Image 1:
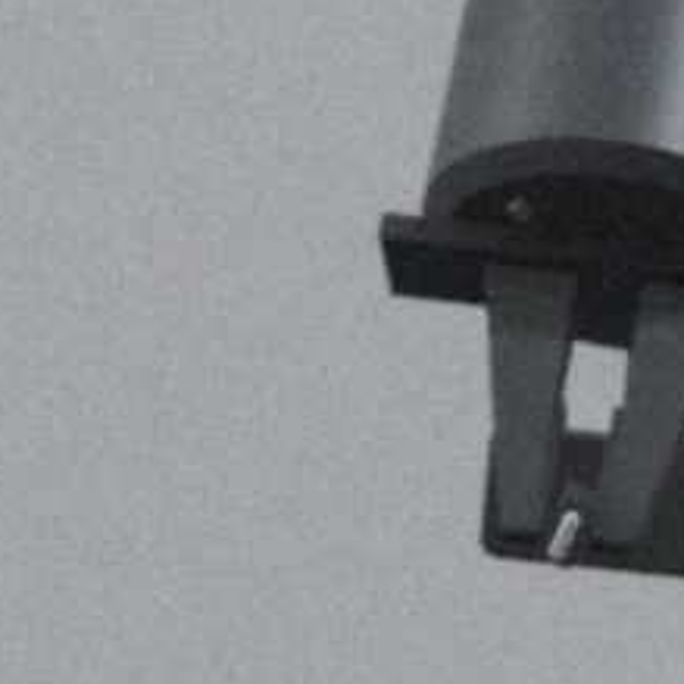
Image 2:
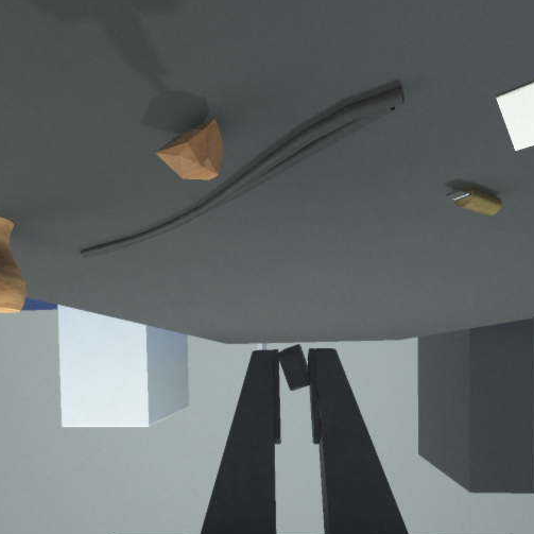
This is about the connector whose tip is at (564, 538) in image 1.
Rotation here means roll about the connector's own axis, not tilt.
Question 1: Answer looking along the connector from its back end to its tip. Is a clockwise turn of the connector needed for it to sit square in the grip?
Yes
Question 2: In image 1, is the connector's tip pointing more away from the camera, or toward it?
Toward
